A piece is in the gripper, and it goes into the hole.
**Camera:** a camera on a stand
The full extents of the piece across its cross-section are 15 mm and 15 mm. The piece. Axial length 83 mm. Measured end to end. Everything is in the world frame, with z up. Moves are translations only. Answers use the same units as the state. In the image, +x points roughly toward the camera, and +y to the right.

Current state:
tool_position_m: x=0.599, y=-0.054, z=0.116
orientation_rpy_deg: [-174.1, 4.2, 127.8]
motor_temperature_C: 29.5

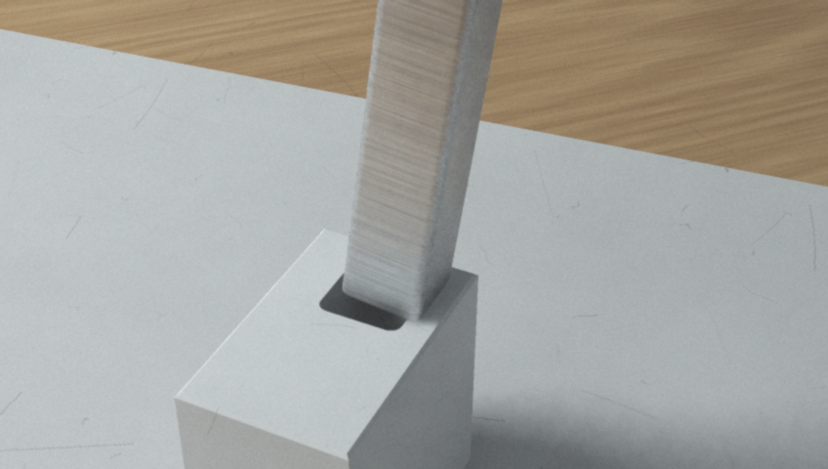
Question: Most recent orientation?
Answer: [-174.1, 4.2, 127.8]

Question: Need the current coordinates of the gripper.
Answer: x=0.599, y=-0.054, z=0.116

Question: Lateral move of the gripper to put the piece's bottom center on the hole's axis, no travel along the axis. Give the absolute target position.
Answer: x=0.601, y=-0.058, z=0.116
